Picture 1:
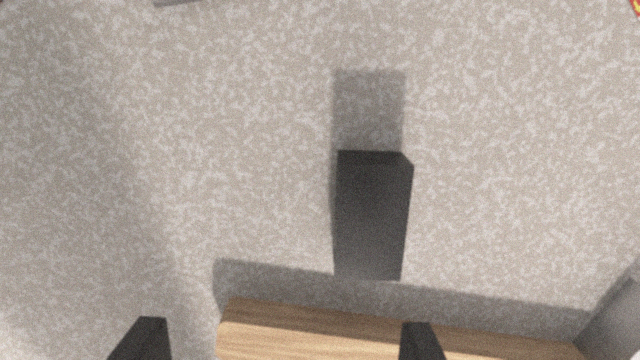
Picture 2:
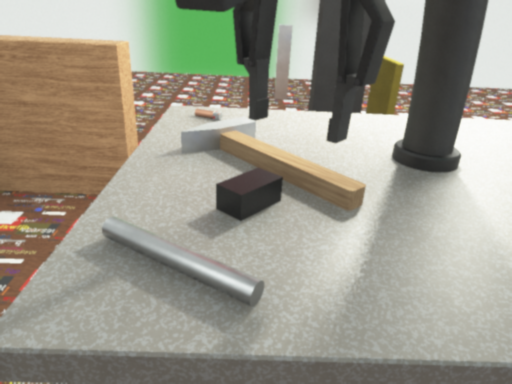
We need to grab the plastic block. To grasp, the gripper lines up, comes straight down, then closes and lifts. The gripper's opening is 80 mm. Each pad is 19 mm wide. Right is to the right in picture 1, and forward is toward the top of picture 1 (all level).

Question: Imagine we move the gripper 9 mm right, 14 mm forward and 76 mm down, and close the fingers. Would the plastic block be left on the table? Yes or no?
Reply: Yes
